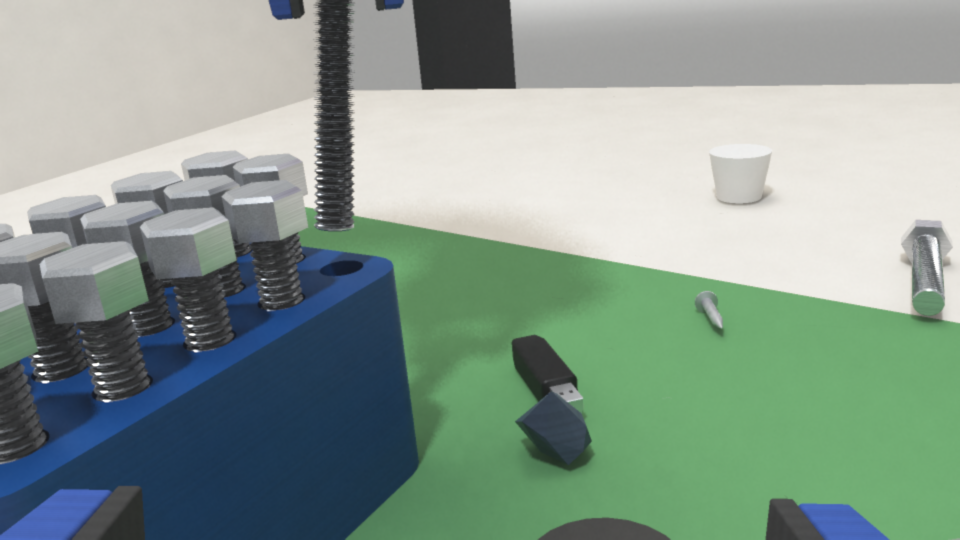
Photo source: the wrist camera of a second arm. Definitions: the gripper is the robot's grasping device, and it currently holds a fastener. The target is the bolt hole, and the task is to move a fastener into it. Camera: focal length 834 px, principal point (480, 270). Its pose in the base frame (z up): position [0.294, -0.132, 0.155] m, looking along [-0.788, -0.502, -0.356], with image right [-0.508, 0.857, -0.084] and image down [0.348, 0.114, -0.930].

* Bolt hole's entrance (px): (341, 268)
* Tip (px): (334, 227)
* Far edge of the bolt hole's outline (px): (340, 261)
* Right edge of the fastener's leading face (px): (354, 227)
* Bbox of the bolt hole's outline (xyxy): [319, 260, 363, 276]
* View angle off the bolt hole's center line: 70 degrees
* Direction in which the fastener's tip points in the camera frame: [-0.04, 0.97, 0.25]
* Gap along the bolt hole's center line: 13 mm
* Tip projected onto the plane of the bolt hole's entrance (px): (340, 269)
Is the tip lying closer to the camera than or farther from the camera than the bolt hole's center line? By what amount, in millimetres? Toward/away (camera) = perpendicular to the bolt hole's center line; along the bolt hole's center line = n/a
Closer, 1 mm
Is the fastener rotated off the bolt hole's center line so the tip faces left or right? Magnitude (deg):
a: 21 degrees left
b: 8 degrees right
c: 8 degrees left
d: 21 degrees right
c
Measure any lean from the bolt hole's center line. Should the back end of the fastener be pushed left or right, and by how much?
Left, 8°
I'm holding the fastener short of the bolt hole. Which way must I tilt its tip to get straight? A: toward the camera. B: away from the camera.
B
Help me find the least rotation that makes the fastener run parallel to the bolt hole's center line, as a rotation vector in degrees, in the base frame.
[3, 9, 0]
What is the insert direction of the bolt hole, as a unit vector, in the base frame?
[0.00, 0.00, -1.00]
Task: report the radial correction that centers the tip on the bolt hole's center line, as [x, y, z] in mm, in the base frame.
[-0.8, -0.3, 0.0]
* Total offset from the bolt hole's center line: 1 mm
